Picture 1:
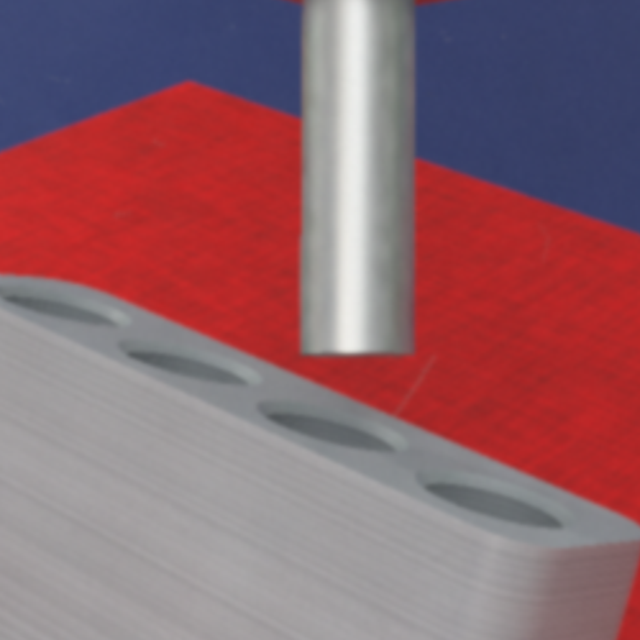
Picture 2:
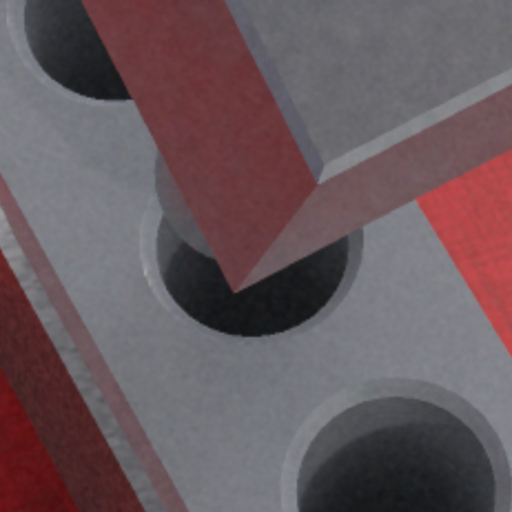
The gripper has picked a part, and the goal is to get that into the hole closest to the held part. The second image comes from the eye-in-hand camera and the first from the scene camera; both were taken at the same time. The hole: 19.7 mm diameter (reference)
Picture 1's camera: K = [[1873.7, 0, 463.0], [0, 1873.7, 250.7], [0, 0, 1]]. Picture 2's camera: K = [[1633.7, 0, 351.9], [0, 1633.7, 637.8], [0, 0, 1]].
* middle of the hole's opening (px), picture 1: (333,425)
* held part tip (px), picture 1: (357,354)
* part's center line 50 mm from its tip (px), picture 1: (358,10)
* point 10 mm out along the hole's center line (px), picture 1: (351,359)
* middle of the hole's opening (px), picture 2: (251,239)
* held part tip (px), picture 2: (240,176)
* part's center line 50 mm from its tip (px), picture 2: (307,39)
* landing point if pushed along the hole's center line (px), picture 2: (248,229)
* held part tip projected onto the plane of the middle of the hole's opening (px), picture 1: (338,428)
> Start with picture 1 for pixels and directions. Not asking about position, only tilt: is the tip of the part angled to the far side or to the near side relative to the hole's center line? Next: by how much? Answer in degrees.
near side, 13°
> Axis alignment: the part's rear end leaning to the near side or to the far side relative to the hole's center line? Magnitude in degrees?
far side, 13°
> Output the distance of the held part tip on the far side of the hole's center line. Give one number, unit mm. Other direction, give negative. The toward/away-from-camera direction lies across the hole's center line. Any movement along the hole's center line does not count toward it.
-1
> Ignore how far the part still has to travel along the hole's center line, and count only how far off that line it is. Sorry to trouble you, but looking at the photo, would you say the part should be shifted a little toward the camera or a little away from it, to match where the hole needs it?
away
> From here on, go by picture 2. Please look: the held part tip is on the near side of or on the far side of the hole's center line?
far side
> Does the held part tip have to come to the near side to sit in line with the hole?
yes
